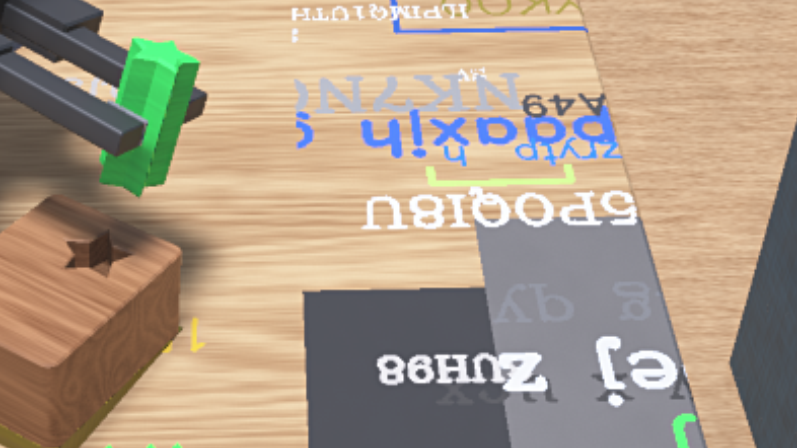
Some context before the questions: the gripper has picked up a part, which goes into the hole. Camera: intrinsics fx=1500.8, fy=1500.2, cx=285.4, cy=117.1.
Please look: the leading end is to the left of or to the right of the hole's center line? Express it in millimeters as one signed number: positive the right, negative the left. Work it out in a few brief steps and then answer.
Leading end at [127, 180], hole at [95, 253]
Gap along the axis ≈ 21.5 mm
Pushed straight in, it lands at [127, 230]
Its miss has a component of 31.5 px to the right
Scale that way ≈ 2.94 px/mm
Offset = 31.5 / 2.94 = 10.7 mm
=> 10.7
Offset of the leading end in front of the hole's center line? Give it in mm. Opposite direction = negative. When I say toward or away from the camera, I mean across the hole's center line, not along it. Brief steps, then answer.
Leading end at [127, 180], hole at [95, 253]
Gap along the axis ≈ 21.5 mm
Pushed straight in, it lands at [127, 230]
Its miss has a component of 22.6 px away from the viewer
Scale that way ≈ 1.82 px/mm
Offset = 22.6 / 1.82 = 12.4 mm
=> -12.4
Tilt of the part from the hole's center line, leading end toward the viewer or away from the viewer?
Toward
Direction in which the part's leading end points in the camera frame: [-0.28, 0.86, 0.43]
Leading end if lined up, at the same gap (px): [95, 202]
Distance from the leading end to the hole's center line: 16.4 mm
